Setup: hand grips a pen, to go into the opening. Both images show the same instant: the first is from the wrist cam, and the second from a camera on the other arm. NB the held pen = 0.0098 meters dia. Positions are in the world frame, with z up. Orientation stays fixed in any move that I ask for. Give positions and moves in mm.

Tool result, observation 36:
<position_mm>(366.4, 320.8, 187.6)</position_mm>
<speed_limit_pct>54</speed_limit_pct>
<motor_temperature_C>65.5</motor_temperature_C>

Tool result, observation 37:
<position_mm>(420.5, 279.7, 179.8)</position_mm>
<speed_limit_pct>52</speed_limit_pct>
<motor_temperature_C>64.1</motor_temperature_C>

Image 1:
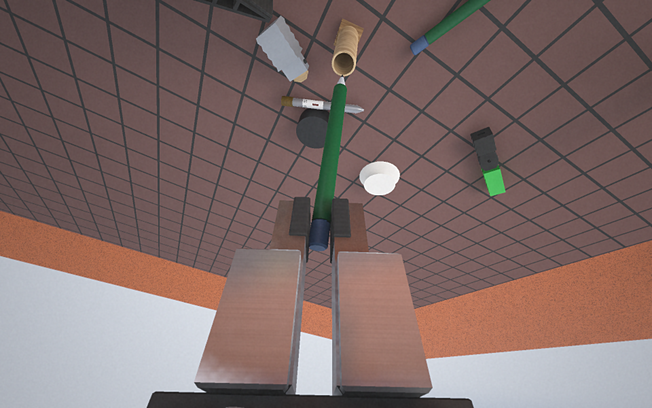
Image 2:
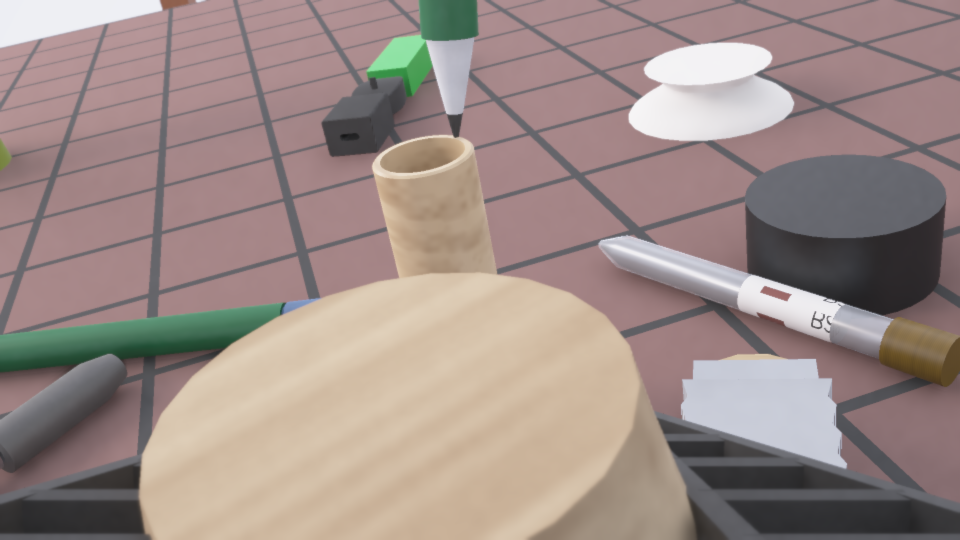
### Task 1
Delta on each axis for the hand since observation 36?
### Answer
(54.1, -41.1, -7.8)

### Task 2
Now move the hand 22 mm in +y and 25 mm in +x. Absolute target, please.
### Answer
(445.5, 301.7, 179.8)
